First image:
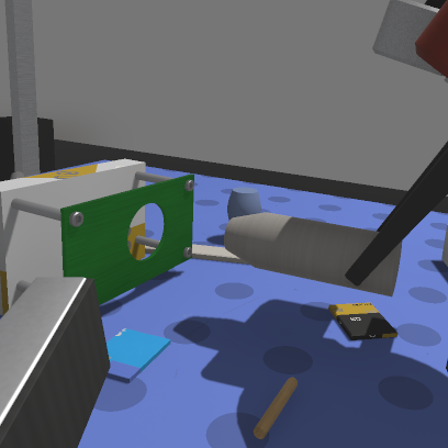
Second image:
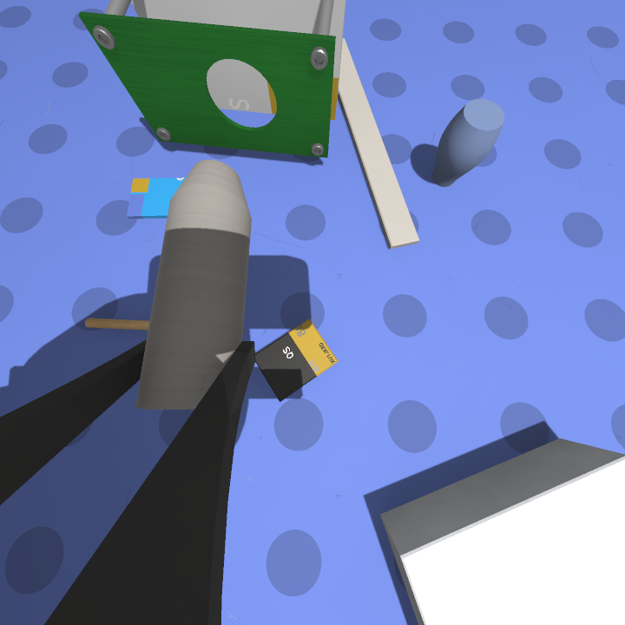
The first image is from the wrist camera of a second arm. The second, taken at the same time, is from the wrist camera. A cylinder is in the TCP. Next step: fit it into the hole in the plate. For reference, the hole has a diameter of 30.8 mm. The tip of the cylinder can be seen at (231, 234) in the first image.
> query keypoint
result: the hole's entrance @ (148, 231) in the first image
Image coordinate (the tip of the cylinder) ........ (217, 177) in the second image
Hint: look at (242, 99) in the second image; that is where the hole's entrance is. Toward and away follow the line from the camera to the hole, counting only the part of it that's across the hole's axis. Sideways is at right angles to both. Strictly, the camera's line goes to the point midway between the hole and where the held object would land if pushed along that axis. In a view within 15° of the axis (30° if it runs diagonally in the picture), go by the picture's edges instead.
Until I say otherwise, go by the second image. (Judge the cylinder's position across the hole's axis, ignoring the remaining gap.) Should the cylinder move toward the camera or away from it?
away
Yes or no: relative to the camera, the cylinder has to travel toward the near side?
No
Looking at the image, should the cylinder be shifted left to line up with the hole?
No
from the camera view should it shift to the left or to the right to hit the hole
to the right
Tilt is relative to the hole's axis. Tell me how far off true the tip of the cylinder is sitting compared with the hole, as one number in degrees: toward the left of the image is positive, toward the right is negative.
5°
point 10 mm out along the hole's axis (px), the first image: (163, 235)
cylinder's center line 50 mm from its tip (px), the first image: (332, 253)
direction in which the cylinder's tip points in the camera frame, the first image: [-0.94, -0.15, 0.32]
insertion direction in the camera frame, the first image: [-0.90, -0.17, 0.41]
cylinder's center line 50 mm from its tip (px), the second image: (201, 308)
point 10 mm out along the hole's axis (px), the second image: (238, 116)
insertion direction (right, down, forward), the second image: [0.11, -0.96, 0.25]
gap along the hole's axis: 49 mm
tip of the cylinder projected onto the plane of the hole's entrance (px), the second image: (241, 78)
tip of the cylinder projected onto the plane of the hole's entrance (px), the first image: (150, 215)
